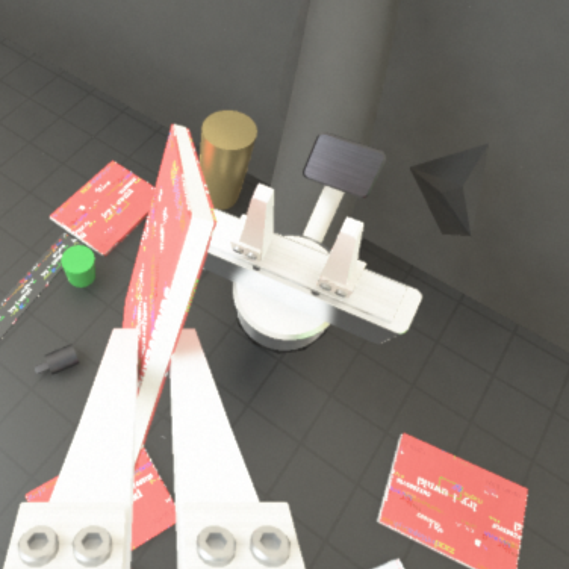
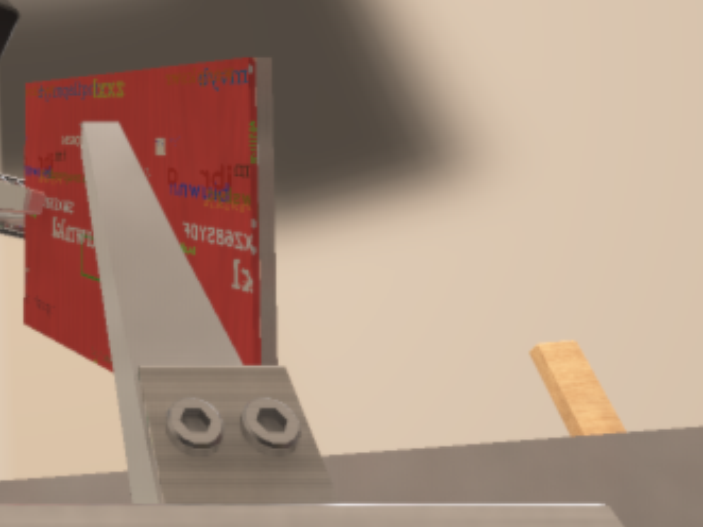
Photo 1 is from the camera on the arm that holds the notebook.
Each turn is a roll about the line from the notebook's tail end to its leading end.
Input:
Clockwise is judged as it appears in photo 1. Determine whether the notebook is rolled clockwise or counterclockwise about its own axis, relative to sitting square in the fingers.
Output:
clockwise
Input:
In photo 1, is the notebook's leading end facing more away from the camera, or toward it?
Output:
away
